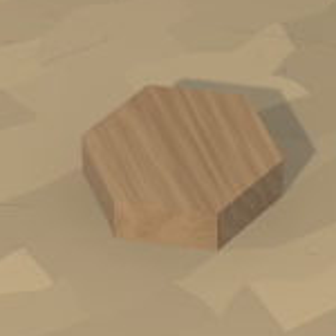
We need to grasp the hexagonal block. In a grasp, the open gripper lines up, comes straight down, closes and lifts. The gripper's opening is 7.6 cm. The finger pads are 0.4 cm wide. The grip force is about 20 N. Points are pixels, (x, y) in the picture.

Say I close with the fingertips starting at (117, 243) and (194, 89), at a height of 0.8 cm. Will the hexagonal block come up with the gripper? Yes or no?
Yes
